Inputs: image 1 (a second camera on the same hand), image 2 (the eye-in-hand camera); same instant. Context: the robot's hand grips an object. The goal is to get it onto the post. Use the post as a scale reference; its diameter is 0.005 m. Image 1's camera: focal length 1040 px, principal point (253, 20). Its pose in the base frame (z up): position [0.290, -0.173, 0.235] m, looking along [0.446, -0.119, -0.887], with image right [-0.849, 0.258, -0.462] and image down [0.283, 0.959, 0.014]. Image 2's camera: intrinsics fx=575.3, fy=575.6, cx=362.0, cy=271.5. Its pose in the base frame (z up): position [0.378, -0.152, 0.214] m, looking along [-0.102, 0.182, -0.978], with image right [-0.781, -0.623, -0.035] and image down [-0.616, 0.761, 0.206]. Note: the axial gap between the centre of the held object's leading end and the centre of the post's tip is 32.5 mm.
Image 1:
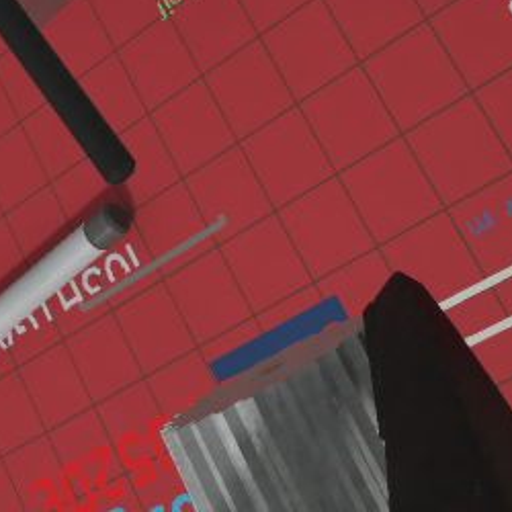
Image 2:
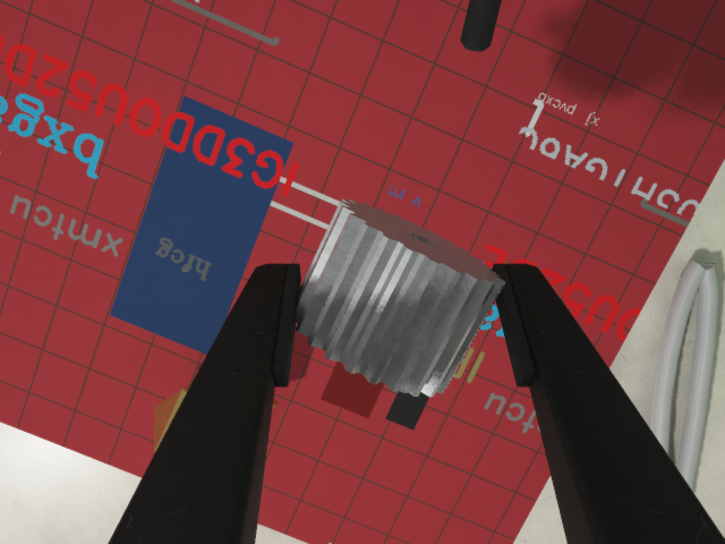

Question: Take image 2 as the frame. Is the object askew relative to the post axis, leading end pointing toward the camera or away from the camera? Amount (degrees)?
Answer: Toward, 1°
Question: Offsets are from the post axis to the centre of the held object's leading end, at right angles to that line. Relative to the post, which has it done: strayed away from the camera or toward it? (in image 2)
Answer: away
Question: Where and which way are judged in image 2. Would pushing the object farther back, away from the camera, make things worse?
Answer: Yes
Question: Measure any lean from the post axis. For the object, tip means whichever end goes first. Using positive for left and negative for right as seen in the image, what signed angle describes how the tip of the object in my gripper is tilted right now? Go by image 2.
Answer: -13°
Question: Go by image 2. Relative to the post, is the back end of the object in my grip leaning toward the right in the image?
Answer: No
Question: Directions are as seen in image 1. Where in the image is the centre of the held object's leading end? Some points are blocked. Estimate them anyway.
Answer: (269, 369)
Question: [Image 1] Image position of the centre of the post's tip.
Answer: (125, 177)
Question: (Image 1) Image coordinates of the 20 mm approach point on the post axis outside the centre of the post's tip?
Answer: (209, 293)
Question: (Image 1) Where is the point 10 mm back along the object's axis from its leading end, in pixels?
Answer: (305, 441)
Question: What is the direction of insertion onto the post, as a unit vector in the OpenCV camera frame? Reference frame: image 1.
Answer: [-0.61, -0.73, 0.30]
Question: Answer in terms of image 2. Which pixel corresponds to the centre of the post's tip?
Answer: (473, 49)
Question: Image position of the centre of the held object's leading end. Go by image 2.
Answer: (422, 239)
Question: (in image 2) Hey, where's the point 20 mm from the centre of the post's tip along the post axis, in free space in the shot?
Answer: (444, 170)
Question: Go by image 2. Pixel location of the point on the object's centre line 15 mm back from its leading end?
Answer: (386, 311)
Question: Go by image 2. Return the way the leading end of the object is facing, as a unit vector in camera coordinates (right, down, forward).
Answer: [0.43, -0.87, -0.23]
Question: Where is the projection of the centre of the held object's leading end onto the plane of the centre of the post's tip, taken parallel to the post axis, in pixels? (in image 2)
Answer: (468, 50)
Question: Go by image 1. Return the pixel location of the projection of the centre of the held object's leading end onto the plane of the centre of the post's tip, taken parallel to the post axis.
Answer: (129, 178)
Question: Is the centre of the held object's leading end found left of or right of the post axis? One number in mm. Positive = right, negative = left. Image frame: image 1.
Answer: 0.4
